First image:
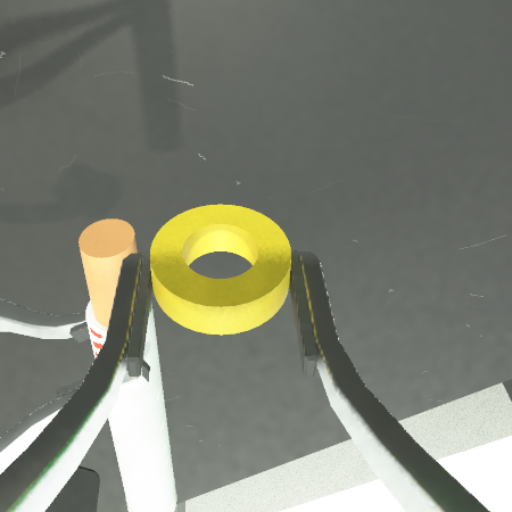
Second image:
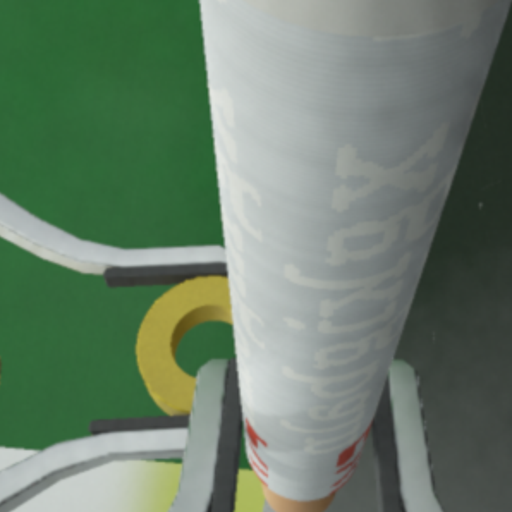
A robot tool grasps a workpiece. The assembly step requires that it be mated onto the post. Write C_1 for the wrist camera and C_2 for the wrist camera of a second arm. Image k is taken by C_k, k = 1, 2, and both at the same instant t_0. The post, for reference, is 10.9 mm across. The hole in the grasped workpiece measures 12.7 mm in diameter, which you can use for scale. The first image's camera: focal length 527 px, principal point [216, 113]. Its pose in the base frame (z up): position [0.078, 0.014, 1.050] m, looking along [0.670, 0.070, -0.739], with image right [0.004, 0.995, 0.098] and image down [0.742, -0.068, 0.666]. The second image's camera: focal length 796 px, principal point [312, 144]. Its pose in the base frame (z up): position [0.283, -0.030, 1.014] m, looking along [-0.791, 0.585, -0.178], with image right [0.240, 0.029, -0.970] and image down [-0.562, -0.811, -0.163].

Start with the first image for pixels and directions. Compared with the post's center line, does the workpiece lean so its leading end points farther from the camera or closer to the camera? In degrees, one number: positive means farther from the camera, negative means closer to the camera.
-1

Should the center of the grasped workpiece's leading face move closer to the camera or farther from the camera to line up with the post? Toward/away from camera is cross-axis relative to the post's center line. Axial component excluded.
Farther

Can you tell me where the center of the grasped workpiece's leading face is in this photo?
[220, 277]

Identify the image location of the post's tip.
[106, 237]

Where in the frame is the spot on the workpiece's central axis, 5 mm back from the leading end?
[220, 256]

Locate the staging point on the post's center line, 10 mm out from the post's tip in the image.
[100, 197]

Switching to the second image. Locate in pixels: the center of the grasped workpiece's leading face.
[209, 341]

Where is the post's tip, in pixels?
[299, 479]

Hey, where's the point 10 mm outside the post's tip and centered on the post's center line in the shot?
[298, 494]

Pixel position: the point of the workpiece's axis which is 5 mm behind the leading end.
[212, 352]

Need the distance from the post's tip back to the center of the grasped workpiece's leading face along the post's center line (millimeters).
2.7

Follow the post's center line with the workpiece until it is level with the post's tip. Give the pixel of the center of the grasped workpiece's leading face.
[208, 334]

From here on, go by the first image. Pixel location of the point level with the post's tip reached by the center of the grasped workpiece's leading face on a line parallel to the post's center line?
[221, 288]

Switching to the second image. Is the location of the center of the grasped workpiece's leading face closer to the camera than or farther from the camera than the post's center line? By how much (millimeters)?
23.0 mm farther
